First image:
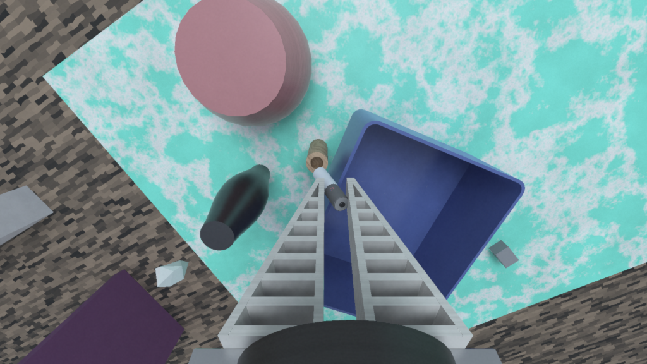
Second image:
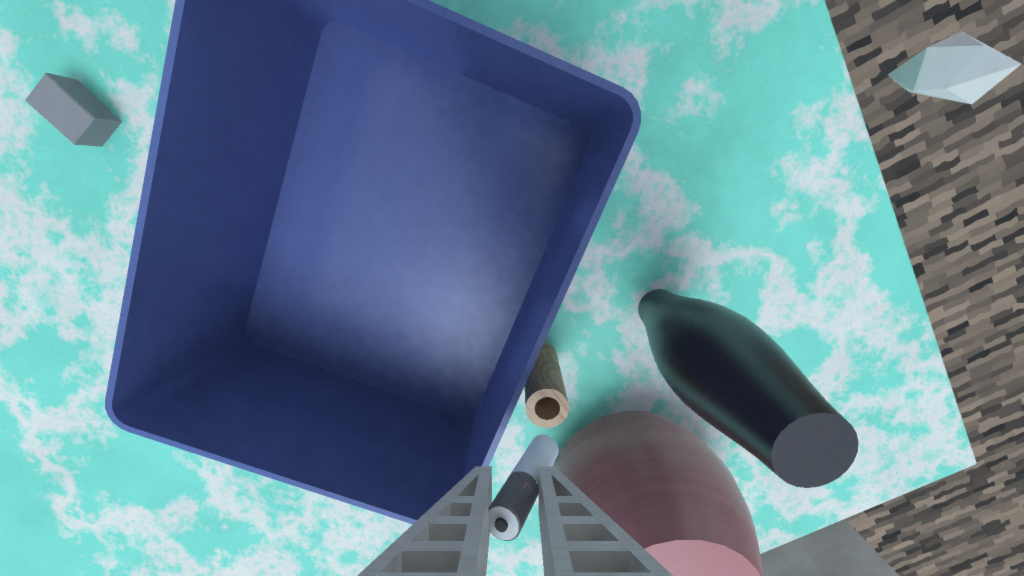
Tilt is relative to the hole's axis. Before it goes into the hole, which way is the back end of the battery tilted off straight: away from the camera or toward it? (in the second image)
The back end is tilted 10° toward the camera.

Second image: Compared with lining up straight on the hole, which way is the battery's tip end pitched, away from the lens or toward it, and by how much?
Away from the lens, 10°

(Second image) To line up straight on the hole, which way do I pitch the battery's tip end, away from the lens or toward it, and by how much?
Toward the lens, 10°

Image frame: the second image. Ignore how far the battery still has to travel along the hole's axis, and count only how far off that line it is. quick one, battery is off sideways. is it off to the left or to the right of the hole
to the left

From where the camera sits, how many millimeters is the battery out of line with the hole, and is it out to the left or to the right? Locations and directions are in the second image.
2.9 mm, to the left

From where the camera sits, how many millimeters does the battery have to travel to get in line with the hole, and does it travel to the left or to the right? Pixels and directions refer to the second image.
2.9 mm, to the right

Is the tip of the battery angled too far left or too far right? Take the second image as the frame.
Too far right

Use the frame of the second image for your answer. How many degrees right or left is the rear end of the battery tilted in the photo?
18° left.

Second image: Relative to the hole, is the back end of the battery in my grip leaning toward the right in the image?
No
